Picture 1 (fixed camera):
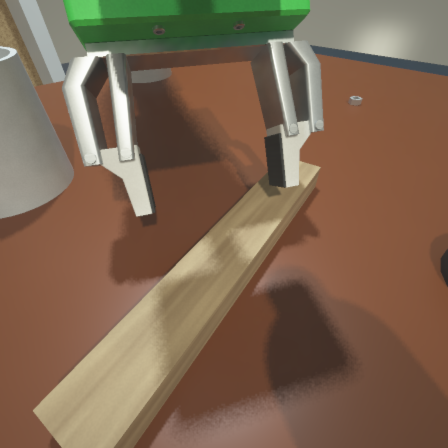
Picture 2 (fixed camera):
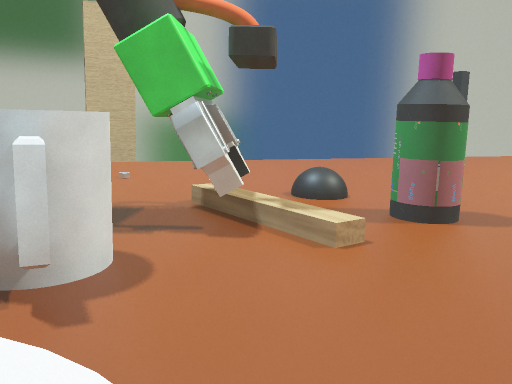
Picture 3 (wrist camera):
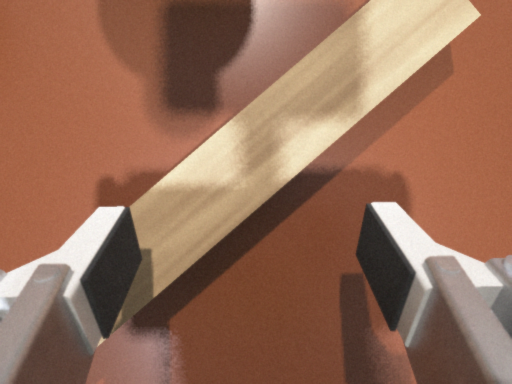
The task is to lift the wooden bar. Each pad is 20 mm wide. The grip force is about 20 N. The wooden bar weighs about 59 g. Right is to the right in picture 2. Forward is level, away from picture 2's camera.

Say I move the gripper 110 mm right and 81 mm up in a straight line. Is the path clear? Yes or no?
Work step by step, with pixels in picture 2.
Path of the gripper's tip: (236, 183) to (373, 87)
Height above the table: 30 mm to 111 mm
Nothing is in the way.
Answer: Yes
